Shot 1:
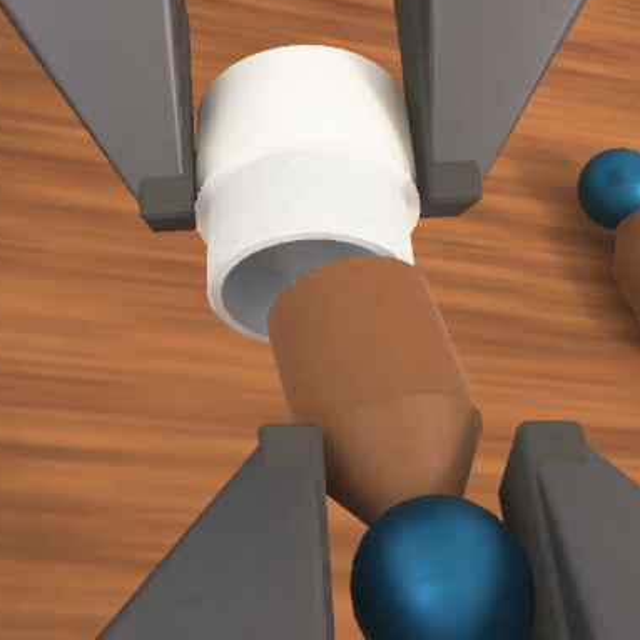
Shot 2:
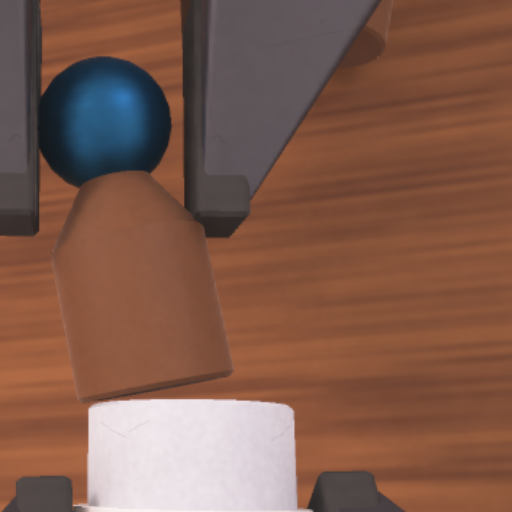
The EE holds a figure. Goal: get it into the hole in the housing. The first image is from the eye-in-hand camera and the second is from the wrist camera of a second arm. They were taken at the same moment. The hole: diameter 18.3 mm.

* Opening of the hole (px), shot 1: [311, 293]
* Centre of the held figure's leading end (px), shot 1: [346, 306]
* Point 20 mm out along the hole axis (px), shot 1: [321, 478]
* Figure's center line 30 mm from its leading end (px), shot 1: [443, 594]
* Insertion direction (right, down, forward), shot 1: [0.00, -0.75, 0.66]
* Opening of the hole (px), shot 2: [189, 406]
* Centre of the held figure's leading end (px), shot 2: [156, 389]
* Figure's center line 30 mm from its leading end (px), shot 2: [102, 121]
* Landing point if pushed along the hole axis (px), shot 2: [156, 406]
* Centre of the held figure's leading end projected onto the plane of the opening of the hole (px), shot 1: [345, 292]
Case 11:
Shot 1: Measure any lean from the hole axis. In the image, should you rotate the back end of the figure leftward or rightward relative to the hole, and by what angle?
Leftward, 11°
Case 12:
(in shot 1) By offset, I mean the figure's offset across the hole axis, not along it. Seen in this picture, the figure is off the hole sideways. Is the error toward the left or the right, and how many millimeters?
Toward the right, 3.5 mm
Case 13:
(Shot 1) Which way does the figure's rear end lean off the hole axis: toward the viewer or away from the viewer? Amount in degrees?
Toward, 2°
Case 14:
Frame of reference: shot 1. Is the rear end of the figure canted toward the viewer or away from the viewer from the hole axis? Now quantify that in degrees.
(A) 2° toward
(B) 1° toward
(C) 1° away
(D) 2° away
A
